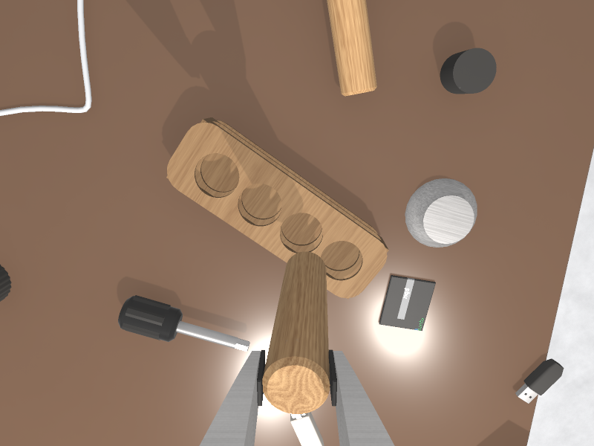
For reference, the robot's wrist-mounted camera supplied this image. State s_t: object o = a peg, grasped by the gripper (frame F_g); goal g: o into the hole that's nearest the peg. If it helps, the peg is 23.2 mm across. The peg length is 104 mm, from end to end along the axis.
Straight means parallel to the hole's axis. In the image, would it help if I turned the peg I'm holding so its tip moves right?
No

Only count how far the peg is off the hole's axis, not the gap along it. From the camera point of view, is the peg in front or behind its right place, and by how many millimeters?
Behind, 8 mm

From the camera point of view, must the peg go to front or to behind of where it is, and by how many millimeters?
To front, 8 mm

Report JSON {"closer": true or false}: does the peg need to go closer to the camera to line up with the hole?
{"closer": true}

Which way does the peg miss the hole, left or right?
right

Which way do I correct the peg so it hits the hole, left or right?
left
